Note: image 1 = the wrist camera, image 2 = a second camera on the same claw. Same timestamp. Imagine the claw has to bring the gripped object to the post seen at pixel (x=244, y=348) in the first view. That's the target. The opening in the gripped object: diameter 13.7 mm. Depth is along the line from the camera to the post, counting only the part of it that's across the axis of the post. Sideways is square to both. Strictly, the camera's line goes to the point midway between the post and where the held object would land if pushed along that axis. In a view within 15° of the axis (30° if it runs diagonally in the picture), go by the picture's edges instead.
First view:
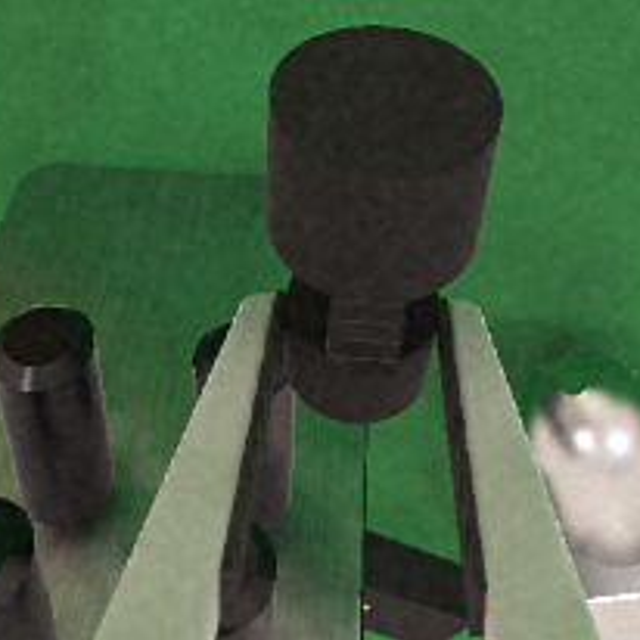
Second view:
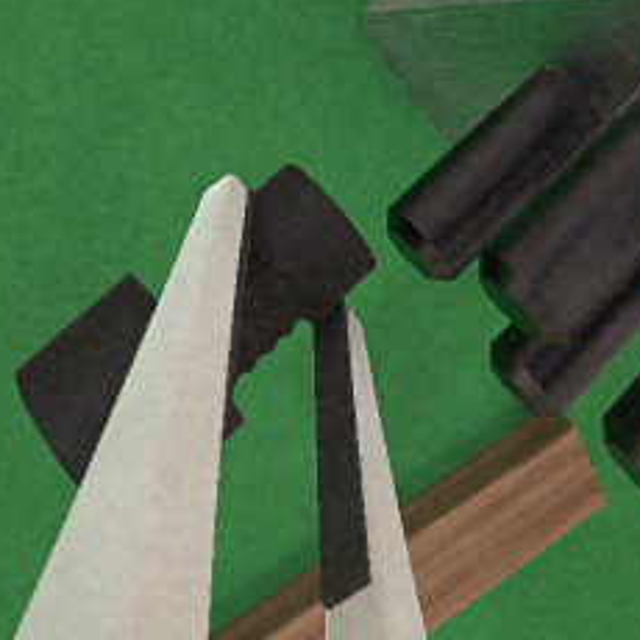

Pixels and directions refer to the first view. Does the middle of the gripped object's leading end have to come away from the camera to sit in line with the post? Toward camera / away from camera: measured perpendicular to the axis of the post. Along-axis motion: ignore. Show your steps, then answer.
The first view: leading end at [356, 359], post at [244, 348]
The second view: leading end at [331, 213], post at [409, 254]
Let g be the gap along the axis, d the offset away from the first view's camera, and s the offset to the right in the first view
s ≈ 13.6 mm
In the first view it looks -1.8 mm out along the axis: 0.59 g + 0.8 d - 0.07 s = -1.8
In the second view it looks 3.9 mm out along the axis: 0.98 g + 0.16 d - 0.07 s = 3.9
Solving: g = 5.8 mm, d = -5.4 mm
=> Yes

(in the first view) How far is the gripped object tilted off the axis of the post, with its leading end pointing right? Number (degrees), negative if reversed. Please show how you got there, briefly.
Leading end at [356, 359]
30 mm back along its center line: [376, 175]
If it were straight, that would be at [372, 175]
The difference has a component of 4.4 px right
At about 9.81 px/mm, that's 4.4 / 9.81 = 0.4 mm
Its rear end leans asin(0.4 / 30) = 1° that way, so its leading end points left
=> -1

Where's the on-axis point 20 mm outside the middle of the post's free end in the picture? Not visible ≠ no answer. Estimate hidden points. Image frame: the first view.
[243, 238]

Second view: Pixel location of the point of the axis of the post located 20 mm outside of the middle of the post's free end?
[302, 359]

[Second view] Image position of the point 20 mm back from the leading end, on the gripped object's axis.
[211, 322]

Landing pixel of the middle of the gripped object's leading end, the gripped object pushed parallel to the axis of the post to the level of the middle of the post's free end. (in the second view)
[363, 183]

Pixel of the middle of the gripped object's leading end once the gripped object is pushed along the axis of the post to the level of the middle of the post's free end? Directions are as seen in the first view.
[353, 388]

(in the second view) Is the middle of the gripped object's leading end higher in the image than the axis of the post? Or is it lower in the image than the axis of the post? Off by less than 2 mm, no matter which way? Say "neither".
Higher

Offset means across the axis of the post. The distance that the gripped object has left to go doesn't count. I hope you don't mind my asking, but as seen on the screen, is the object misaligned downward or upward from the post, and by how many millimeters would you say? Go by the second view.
Upward, 10.7 mm
